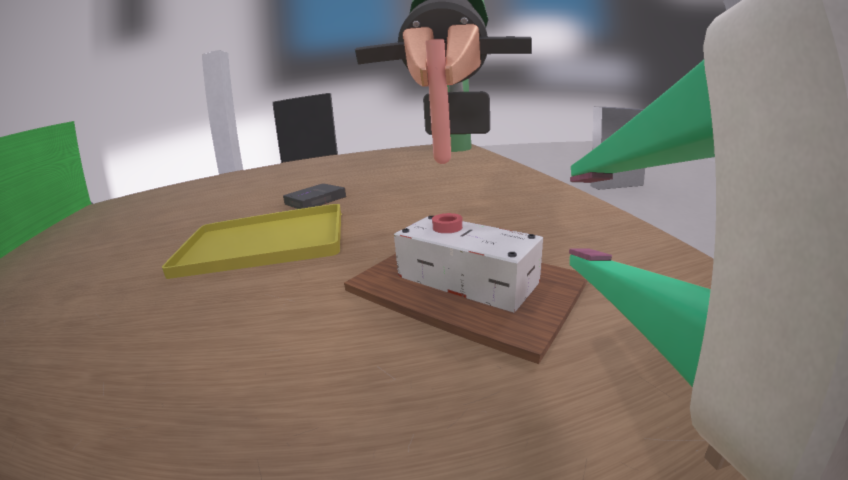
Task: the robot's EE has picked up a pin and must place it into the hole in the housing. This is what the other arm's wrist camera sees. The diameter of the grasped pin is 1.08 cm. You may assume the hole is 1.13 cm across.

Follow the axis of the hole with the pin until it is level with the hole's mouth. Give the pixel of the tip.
(445, 218)

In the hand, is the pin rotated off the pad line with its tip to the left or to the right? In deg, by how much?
0 degrees

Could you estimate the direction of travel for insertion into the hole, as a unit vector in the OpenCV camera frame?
[0.07, 0.92, 0.39]

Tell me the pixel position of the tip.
(442, 163)

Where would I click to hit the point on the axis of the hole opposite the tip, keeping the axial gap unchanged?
(444, 163)

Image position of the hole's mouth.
(447, 218)

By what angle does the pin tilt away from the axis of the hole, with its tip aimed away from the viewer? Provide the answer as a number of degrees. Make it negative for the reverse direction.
0

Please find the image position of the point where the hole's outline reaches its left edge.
(438, 218)

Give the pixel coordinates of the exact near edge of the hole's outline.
(447, 221)
